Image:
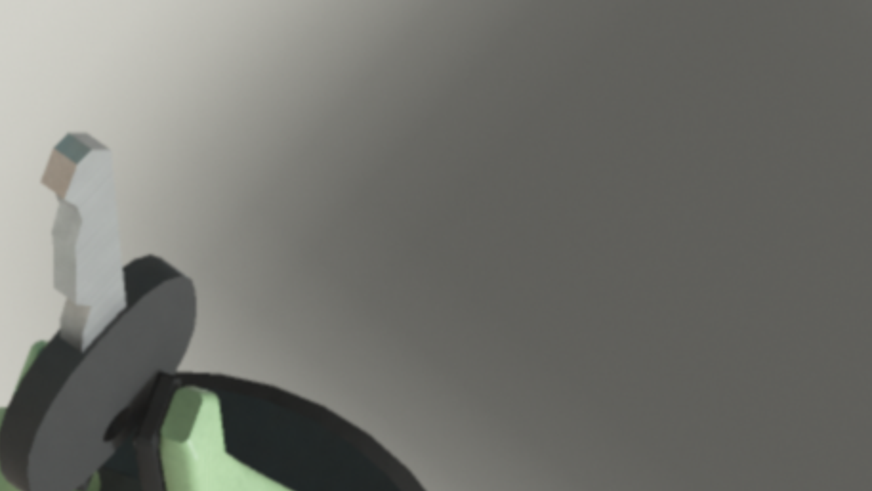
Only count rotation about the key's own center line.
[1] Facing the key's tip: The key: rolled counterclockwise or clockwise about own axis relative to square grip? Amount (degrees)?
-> clockwise, 20°

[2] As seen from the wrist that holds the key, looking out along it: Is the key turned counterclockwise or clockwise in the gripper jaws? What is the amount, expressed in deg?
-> counterclockwise, 20°

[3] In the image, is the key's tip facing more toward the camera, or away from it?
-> toward
